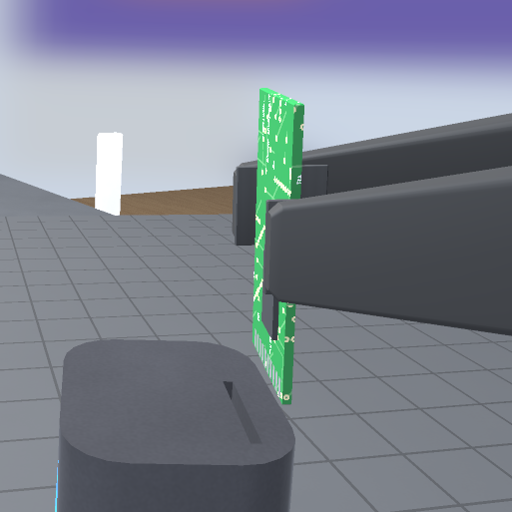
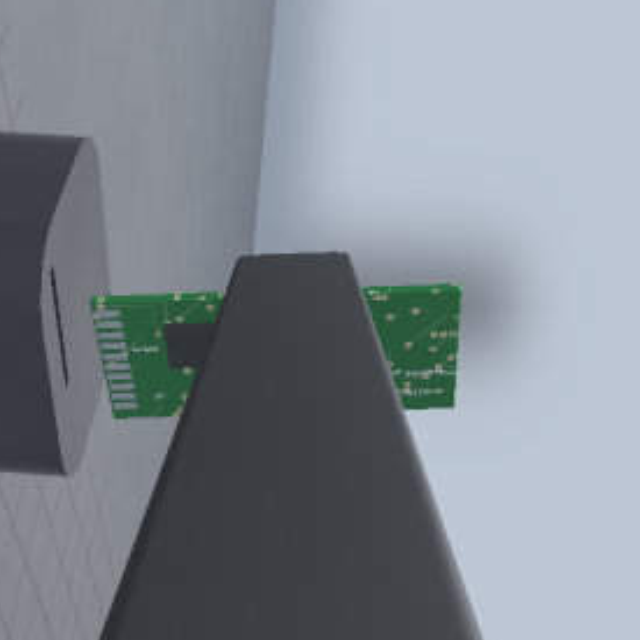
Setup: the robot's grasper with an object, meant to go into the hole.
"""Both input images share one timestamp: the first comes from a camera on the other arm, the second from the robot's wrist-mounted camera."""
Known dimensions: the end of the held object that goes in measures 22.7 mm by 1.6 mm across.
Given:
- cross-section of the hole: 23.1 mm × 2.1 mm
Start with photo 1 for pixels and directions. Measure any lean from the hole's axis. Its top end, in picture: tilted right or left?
left

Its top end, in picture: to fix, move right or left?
right

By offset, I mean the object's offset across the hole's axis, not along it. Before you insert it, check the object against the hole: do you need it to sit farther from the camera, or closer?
Closer

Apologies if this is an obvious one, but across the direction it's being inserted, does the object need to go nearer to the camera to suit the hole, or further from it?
nearer

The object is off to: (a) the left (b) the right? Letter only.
b

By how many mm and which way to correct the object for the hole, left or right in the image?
5 mm left

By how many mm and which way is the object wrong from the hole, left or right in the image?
5 mm right

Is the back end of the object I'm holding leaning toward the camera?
Yes.
